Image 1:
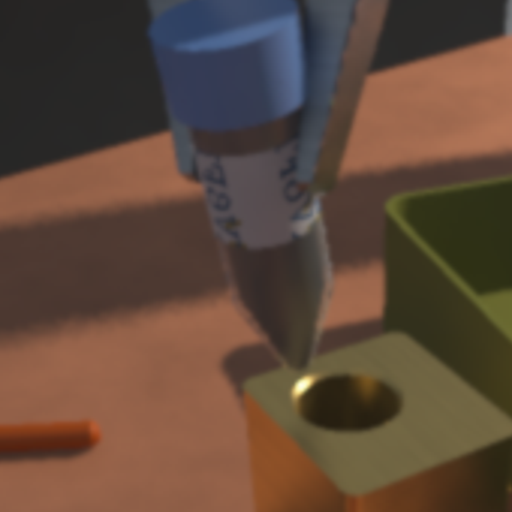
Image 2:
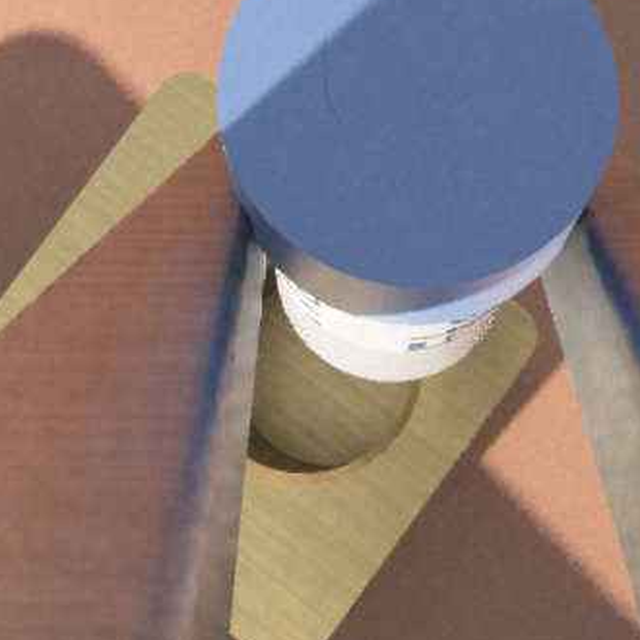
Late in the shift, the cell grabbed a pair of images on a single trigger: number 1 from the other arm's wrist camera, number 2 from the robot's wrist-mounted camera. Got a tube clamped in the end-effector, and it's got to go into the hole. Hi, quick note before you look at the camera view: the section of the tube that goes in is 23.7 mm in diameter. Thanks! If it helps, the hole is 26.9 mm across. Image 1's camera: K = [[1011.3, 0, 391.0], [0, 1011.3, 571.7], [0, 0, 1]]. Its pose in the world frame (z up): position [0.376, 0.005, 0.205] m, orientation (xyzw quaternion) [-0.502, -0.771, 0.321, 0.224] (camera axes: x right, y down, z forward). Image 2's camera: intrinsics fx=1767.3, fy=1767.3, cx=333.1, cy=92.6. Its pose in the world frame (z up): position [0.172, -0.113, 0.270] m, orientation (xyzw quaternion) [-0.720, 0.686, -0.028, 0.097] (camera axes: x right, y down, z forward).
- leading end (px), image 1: [299, 366]
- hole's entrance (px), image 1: [348, 399]
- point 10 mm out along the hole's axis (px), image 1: [347, 365]
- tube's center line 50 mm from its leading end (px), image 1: [257, 177]
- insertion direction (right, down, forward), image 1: [-0.02, 0.72, 0.69]
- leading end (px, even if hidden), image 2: [385, 305]
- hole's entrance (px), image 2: [302, 360]
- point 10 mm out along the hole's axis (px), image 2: [293, 357]
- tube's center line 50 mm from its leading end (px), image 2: [401, 198]
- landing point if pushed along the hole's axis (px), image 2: [391, 310]
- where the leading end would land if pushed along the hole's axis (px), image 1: [300, 402]

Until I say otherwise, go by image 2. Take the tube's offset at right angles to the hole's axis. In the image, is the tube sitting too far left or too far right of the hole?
Right

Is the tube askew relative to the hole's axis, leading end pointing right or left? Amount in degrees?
left, 5°

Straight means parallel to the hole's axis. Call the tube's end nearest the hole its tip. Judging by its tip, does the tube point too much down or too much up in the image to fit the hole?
down

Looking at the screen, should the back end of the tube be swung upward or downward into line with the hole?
downward

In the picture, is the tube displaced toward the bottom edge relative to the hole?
No

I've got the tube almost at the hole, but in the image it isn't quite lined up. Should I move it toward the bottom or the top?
bottom

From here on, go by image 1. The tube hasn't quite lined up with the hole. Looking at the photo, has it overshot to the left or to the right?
It has overshot to the left.
